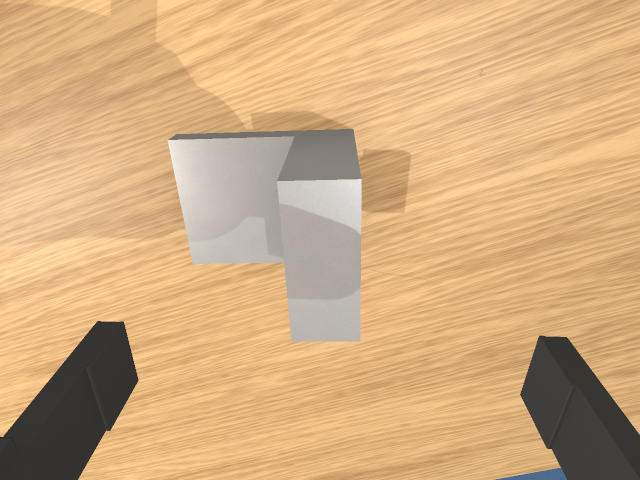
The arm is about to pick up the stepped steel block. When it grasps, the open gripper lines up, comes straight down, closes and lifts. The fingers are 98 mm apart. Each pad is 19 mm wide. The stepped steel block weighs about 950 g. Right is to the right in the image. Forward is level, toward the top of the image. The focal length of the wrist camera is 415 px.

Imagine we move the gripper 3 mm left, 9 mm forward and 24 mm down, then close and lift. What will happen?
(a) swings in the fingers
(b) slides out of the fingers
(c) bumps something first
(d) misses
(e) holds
d

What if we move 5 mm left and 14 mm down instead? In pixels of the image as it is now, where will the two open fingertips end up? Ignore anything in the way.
(135, 315) and (487, 327)

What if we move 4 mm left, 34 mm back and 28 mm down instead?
(176, 372) and (461, 382)

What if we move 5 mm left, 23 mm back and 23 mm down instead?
(162, 357) and (466, 368)

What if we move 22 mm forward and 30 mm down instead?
(162, 220) and (502, 229)

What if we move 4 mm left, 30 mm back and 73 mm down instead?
(210, 289) and (435, 296)

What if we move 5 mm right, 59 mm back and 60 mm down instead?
(231, 360) and (453, 368)

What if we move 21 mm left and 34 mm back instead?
(85, 440) and (426, 454)
